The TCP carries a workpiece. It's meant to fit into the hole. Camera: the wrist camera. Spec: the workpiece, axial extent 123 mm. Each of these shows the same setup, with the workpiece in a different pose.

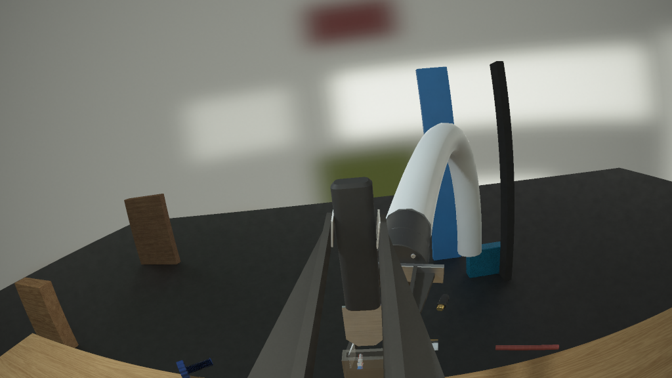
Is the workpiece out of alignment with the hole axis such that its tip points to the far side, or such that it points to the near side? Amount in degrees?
0.1 degrees to the near side
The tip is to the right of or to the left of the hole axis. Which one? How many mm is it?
0.1 mm right
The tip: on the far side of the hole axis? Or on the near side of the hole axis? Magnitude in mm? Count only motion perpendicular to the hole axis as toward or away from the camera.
0.1 mm to the near side
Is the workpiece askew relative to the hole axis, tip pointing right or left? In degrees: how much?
0.0 degrees
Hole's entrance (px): x=367, y=354

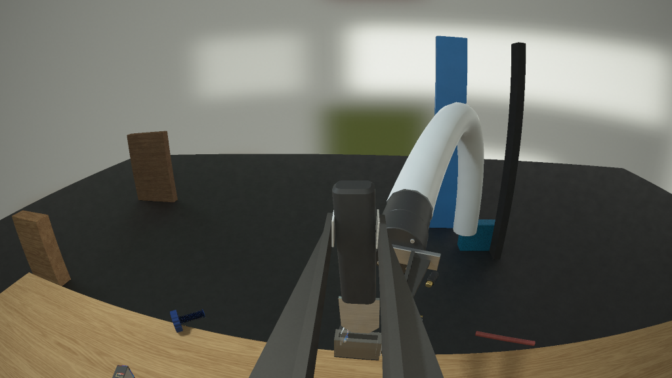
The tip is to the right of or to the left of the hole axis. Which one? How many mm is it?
1.2 mm right
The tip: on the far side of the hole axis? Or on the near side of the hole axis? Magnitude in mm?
5.4 mm to the near side
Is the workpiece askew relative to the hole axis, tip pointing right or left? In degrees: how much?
4.2 degrees right
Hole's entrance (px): x=358, y=336

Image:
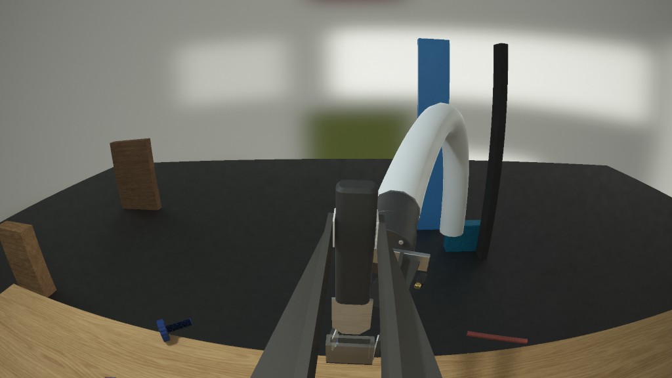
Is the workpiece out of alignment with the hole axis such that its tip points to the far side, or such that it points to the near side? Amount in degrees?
0.0 degrees
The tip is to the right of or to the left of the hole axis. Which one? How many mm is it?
0.0 mm
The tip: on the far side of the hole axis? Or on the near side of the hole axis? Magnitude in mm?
0.0 mm
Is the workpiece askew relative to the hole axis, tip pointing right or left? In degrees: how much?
0.0 degrees
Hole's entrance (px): x=350, y=340

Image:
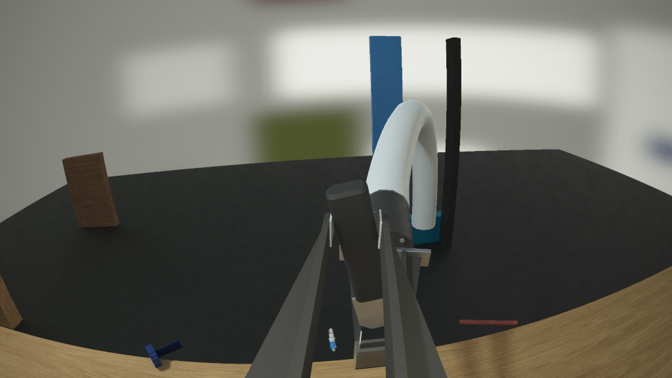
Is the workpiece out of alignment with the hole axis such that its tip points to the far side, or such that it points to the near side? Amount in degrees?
5.5 degrees to the far side
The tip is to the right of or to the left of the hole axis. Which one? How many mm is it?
2.3 mm left
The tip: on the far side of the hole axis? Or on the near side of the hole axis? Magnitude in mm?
7.5 mm to the far side
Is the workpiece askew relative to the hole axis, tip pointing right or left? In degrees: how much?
12.2 degrees right
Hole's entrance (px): x=379, y=344

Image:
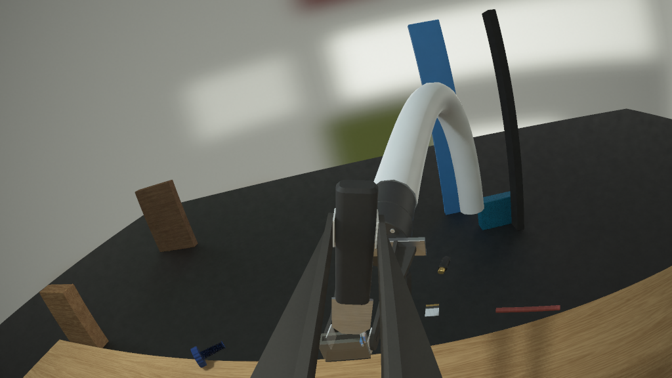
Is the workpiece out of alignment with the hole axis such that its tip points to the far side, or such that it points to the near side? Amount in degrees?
4.0 degrees to the far side
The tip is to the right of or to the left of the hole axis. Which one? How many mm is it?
7.5 mm right
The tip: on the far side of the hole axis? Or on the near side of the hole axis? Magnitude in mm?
4.2 mm to the near side
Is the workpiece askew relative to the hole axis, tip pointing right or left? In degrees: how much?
12.7 degrees left
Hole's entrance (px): x=341, y=337

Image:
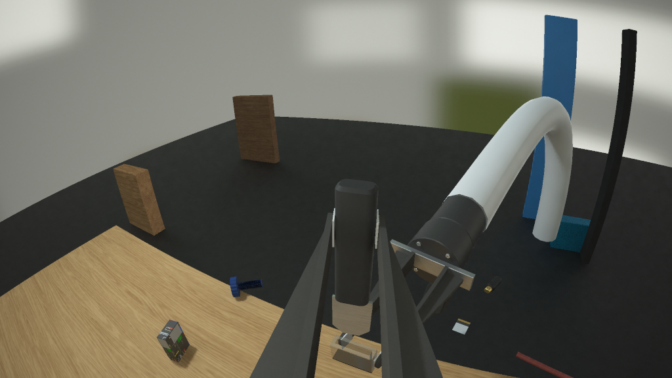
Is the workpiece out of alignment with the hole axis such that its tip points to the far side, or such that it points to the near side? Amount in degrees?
5.7 degrees to the near side
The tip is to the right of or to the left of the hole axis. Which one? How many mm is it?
1.1 mm left
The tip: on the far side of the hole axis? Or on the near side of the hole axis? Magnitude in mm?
2.0 mm to the near side
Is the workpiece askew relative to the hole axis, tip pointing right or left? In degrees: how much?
4.7 degrees left
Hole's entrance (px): x=353, y=347

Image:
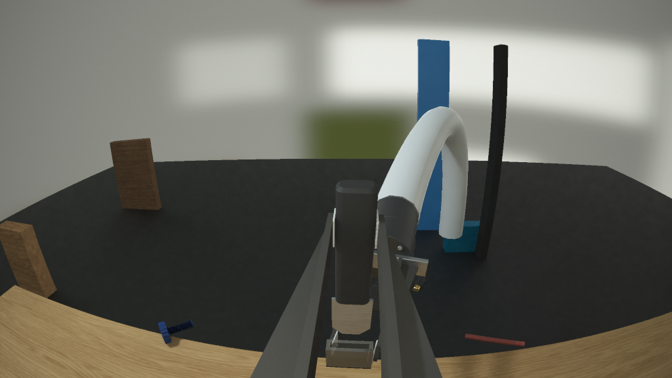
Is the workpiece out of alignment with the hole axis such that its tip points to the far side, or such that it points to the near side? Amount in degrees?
0.1 degrees to the near side
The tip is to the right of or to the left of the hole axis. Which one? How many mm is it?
0.1 mm right
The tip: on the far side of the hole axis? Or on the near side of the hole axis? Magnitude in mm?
1.4 mm to the near side
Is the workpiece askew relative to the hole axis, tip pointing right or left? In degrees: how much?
0.2 degrees right
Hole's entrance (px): x=349, y=345

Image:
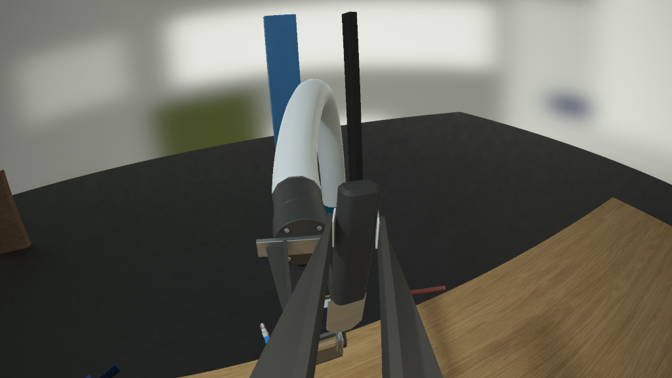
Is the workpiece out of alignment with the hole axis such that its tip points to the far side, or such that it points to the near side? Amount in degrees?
2.0 degrees to the near side
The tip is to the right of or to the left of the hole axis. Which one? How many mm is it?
18.4 mm right
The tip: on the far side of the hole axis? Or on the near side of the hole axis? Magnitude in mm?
7.3 mm to the far side
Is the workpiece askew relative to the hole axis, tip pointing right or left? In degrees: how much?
1.6 degrees left
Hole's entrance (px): x=318, y=341
